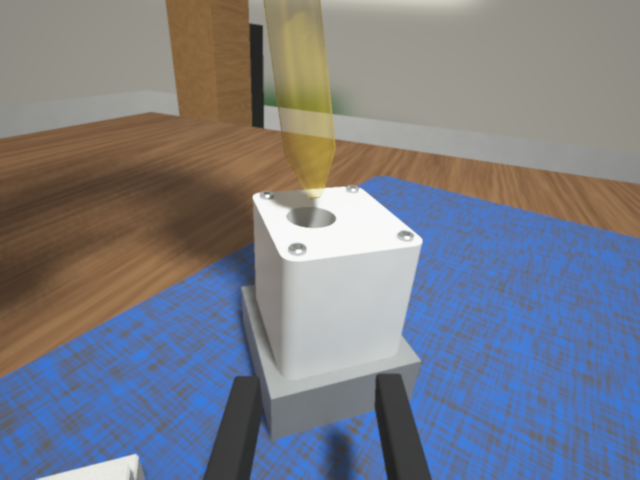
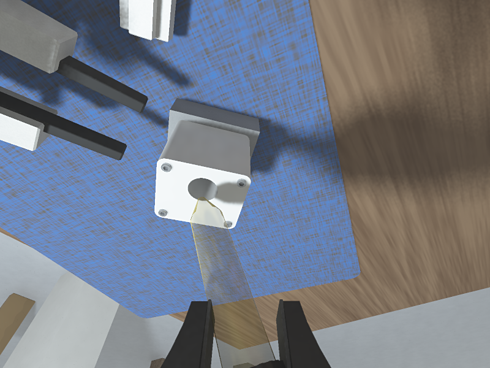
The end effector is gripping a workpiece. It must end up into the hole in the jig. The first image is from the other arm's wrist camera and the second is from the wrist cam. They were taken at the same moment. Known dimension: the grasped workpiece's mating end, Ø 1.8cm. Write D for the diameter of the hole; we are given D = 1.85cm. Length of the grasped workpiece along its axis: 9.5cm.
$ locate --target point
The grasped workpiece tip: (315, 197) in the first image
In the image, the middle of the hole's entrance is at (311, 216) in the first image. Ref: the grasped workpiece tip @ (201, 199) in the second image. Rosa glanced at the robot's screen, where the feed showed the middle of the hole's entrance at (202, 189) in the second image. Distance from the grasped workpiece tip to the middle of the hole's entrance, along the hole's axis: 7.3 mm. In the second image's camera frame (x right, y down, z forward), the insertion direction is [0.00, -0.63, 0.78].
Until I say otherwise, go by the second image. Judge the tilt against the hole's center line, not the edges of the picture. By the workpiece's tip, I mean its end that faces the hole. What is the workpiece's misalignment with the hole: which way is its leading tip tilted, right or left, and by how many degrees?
Left, 18 degrees

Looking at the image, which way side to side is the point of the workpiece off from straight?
Left

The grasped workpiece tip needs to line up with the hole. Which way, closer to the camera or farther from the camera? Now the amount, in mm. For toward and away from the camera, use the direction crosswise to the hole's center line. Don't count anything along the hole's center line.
Closer, 1.4 mm

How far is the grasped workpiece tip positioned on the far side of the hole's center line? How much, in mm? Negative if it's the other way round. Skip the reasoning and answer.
1.4
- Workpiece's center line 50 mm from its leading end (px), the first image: (297, 45)
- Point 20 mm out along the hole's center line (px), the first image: (314, 163)
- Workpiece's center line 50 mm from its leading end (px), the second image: (222, 272)
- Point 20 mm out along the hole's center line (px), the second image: (198, 213)
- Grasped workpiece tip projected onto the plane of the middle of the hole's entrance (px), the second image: (203, 191)
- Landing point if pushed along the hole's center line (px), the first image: (314, 216)
